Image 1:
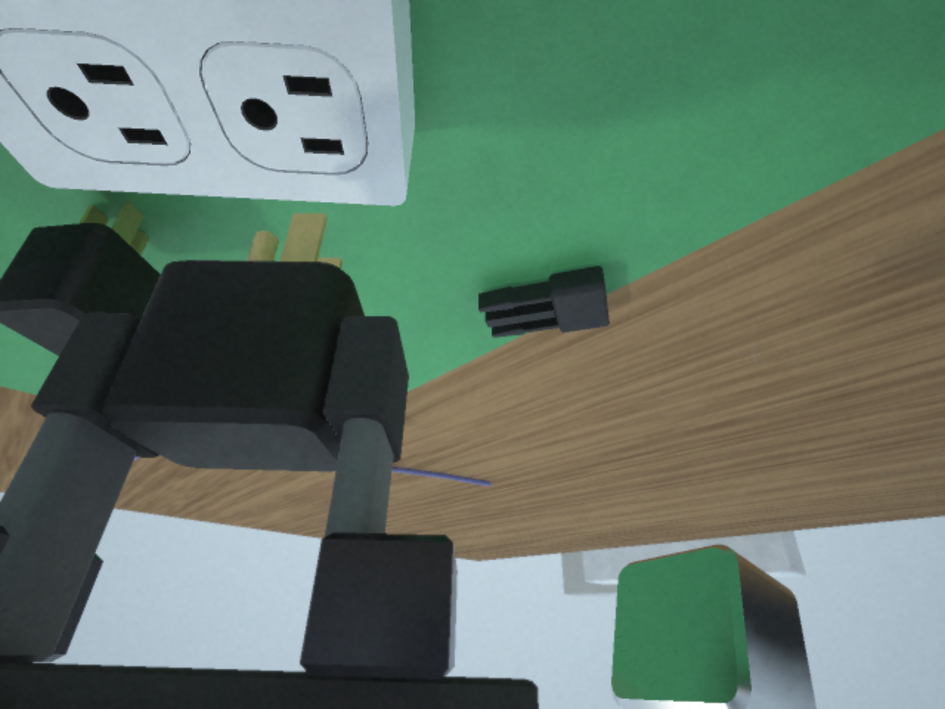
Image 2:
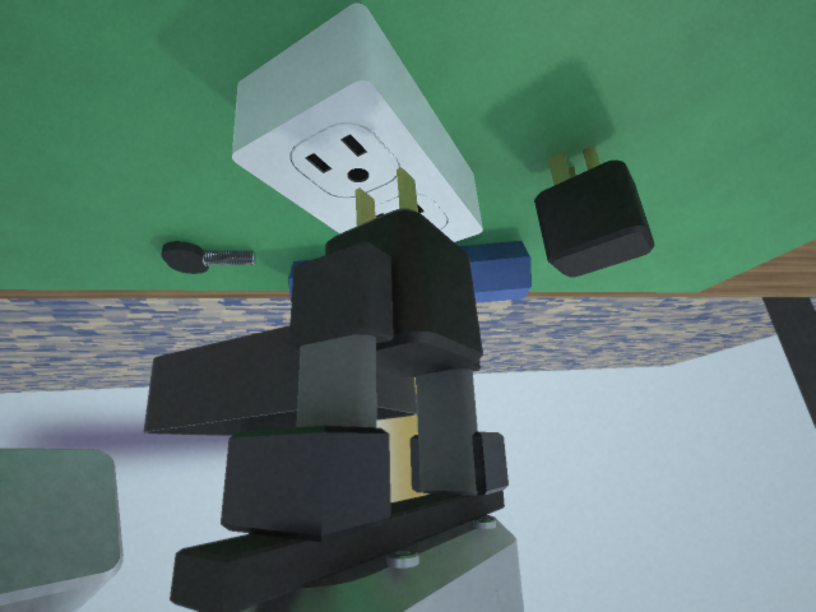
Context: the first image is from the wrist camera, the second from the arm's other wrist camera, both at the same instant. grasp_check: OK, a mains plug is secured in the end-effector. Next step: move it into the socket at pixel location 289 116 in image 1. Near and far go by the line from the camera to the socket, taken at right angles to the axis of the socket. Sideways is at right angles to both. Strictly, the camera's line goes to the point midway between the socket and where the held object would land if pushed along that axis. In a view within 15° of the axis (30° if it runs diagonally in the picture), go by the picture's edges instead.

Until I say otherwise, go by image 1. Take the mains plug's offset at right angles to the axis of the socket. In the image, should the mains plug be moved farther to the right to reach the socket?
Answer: No
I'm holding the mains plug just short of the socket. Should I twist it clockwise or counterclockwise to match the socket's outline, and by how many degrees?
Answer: Clockwise, 3 degrees.
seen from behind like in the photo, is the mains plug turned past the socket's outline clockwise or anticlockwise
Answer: anticlockwise
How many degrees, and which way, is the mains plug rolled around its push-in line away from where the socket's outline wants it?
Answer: 3° counterclockwise.
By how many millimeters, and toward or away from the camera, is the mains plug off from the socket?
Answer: 14 mm away from the camera.
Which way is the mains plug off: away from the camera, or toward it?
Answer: away
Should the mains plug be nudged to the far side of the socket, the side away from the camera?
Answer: No
